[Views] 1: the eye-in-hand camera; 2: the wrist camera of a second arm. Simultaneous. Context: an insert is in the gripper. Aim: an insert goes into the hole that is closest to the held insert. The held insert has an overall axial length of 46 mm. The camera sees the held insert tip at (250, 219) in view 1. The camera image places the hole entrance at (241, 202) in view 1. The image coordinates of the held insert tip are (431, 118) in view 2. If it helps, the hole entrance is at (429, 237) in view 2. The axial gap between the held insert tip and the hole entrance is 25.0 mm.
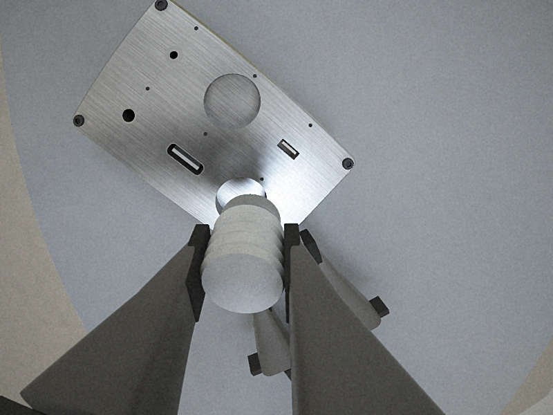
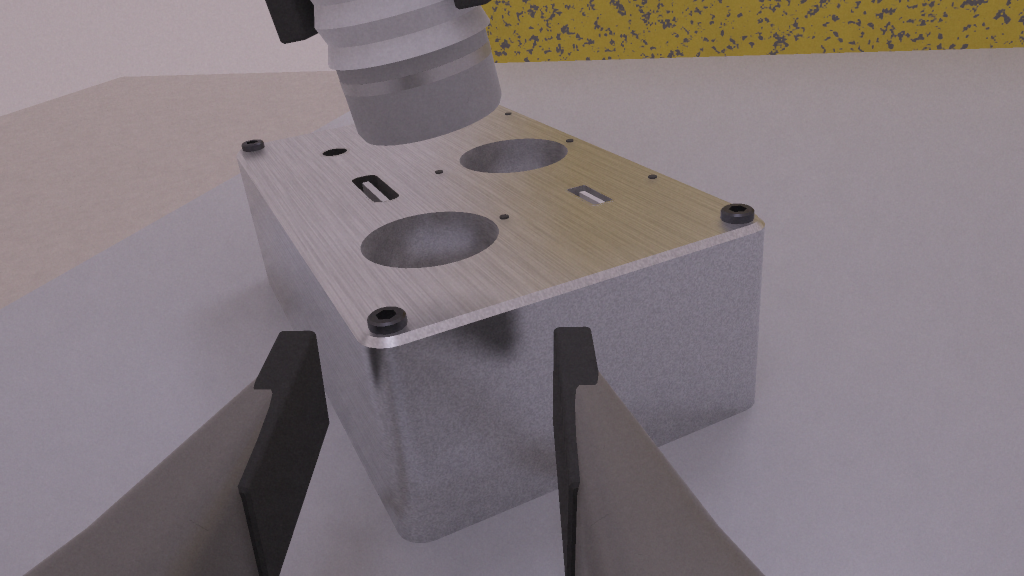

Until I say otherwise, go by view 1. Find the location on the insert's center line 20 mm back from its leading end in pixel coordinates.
(247, 243)
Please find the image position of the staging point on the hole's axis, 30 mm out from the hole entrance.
(243, 226)
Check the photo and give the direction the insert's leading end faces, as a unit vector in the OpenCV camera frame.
[0.00, -0.46, 0.89]
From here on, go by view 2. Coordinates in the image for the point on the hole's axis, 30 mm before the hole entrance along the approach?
(408, 93)
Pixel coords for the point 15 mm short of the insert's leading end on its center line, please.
(408, 40)
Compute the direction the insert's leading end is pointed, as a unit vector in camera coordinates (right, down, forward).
[0.24, 0.85, 0.47]
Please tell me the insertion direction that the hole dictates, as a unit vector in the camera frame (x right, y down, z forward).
[0.09, 0.89, 0.45]
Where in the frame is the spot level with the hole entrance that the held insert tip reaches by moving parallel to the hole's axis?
(448, 237)
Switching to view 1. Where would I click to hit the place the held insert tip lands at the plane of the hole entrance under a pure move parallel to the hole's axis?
(248, 200)
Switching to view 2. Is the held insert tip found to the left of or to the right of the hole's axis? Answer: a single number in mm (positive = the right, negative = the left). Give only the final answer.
3.8
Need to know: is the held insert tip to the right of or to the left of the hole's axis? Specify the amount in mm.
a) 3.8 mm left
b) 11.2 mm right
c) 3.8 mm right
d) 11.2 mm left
c
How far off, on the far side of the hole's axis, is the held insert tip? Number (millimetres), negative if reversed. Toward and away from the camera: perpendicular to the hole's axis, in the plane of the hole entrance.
-1.1
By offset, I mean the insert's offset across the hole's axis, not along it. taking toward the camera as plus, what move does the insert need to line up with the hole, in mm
-1.1 mm
